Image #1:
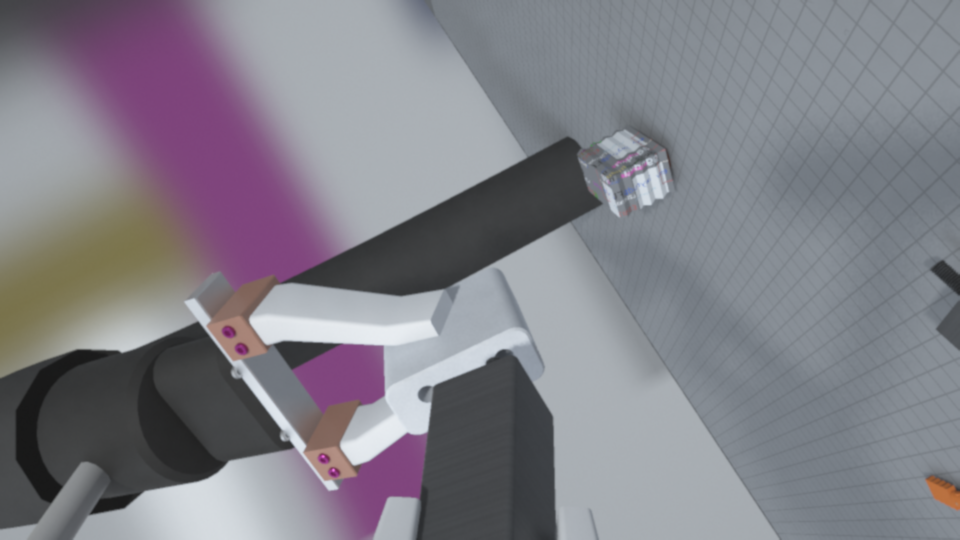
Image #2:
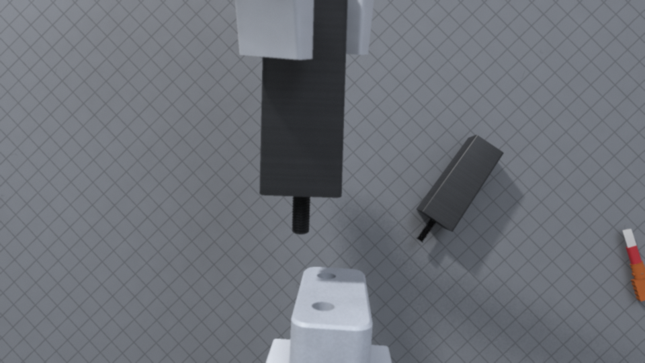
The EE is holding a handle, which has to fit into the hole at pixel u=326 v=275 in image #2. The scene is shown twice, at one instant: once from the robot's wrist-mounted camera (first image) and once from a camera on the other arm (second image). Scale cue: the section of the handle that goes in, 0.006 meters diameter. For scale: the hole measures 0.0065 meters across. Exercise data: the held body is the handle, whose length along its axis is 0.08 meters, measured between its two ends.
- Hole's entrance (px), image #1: [504, 357]
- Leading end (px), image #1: [495, 364]
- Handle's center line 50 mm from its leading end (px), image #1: [489, 500]
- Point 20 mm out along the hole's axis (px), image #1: [516, 393]
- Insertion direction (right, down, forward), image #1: [-0.14, -0.41, 0.90]
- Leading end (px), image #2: [300, 231]
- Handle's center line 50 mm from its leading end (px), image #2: [304, 80]
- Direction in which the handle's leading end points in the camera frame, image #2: [-0.04, 0.94, 0.32]
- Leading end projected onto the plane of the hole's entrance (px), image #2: [298, 275]
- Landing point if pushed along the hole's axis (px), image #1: [487, 337]

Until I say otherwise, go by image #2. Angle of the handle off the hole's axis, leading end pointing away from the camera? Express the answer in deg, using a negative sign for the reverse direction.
12

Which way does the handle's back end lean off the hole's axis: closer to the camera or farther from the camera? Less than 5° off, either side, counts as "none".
Closer

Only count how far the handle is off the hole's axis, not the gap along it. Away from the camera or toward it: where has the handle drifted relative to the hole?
Toward it

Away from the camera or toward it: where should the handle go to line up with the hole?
Away from it

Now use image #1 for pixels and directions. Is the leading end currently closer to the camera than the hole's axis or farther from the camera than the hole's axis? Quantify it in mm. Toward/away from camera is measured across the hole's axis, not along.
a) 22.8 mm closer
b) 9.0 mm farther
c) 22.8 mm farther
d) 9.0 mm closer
d

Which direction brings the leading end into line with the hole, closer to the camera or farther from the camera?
Farther

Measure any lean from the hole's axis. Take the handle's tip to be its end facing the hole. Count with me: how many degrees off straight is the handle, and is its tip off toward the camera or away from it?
2 degrees, toward the camera.

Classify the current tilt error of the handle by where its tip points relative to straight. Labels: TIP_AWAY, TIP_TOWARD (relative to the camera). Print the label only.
TIP_TOWARD
